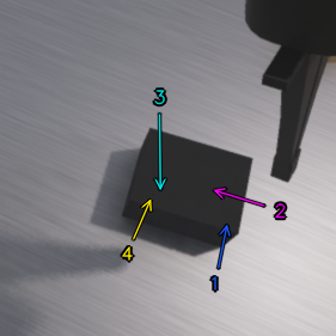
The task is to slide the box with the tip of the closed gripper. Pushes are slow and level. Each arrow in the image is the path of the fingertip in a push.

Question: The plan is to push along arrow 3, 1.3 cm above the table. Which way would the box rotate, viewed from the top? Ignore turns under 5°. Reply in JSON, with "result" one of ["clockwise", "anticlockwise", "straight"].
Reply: {"result": "anticlockwise"}

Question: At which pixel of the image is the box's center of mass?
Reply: (185, 187)

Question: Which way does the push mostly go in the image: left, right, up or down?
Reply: down

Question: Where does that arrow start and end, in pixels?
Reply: From (159, 113) to (160, 188)
